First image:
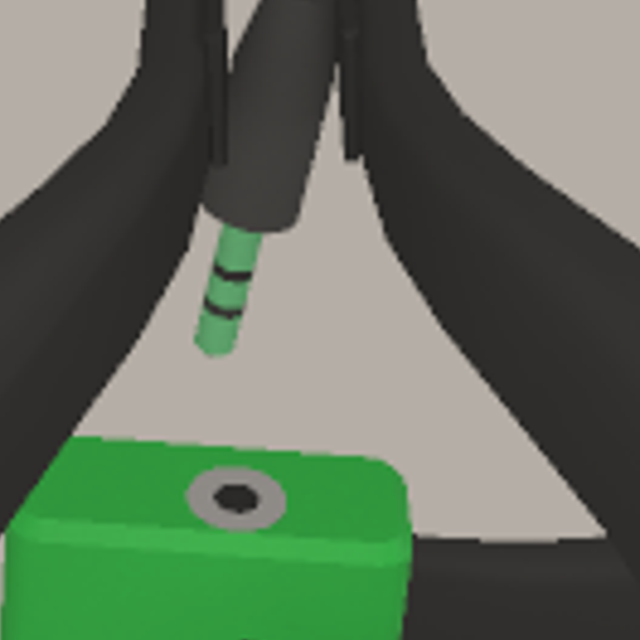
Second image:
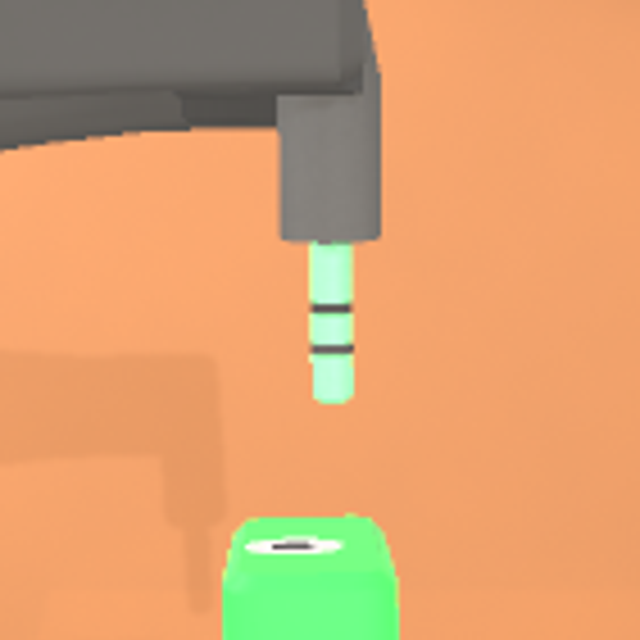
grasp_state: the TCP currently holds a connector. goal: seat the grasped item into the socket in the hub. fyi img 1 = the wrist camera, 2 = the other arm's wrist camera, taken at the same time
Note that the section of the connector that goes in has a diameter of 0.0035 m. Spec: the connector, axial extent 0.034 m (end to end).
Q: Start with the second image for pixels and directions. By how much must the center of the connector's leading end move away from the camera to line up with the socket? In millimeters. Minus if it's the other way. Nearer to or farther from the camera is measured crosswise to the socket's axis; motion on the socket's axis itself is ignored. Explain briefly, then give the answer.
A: The second image: leading end at (332, 400), socket at (293, 546)
The first image: leading end at (212, 348), socket at (236, 498)
Let g be the gap along the axis, d the offset away from the second image's camera, and s the offset to the right in the second image
s ≈ 3.7 mm
In the second image it looks 12.5 mm out along the axis: 0.99 g + 0.15 d = 12.5
In the first image it looks -3.4 mm across the axis (right is positive): -1.0 d - 0.06 s = -3.4
Solving: g = 12.1 mm, d = 3.2 mm
Answer: -3.2
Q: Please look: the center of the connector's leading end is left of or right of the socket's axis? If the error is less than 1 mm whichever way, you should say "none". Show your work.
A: Leading end at (332, 400), socket at (293, 546)
Gap along the axis ≈ 12.2 mm
Pushed straight in, it lands at (335, 540)
Its miss has a component of 42.1 px right
Scale that way ≈ 11.54 px/mm
Offset = 42.1 / 11.54 = 3.6 mm
Answer: Right
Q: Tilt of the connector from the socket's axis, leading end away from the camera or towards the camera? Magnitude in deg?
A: Away, 8°
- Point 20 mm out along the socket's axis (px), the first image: (258, 294)
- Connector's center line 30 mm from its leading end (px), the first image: (292, 33)
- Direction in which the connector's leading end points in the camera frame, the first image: [-0.22, 0.92, 0.31]
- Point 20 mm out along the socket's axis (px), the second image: (288, 311)
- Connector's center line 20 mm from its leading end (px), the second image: (329, 164)
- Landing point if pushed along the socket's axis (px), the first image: (201, 468)
